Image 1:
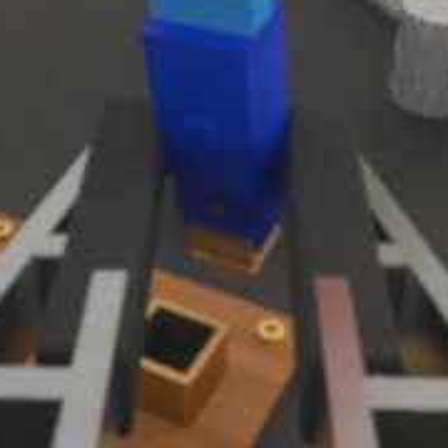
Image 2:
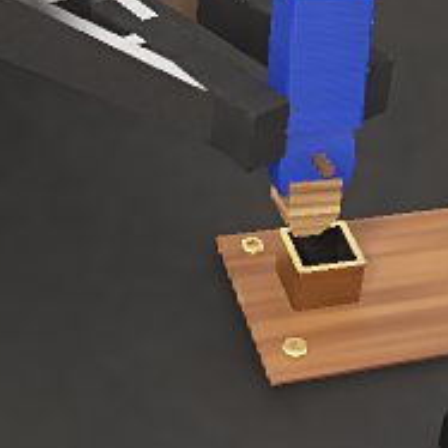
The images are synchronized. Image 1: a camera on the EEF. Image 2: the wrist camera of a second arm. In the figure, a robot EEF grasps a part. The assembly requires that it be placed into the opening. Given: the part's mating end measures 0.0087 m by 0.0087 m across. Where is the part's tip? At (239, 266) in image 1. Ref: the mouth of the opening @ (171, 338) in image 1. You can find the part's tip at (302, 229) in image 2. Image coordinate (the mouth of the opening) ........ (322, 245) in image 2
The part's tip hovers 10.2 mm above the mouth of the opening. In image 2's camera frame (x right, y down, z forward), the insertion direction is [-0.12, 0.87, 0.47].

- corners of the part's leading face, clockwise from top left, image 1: (231, 250), (260, 259), (247, 282), (218, 273)
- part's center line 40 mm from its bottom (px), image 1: (212, 27)
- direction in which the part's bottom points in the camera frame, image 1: [0.09, 0.82, 0.57]
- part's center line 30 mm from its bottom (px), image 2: (317, 58)
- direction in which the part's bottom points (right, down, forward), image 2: [-0.10, 0.94, 0.31]
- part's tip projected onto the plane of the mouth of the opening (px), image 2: (297, 277)
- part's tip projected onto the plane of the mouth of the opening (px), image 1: (237, 321)
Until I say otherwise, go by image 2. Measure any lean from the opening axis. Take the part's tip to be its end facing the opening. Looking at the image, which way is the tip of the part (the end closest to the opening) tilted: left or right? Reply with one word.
right
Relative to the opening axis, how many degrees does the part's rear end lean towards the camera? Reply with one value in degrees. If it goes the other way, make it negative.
-10
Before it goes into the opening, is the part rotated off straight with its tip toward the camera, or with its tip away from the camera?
It's rotated with its tip toward the camera.
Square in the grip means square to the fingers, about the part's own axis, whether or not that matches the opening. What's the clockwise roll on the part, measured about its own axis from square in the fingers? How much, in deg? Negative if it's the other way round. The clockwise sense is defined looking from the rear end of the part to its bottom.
+25
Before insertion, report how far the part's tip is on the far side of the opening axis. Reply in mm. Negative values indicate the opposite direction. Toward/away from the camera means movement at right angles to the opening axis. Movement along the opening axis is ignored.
-9.3
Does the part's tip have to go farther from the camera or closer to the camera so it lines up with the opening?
farther
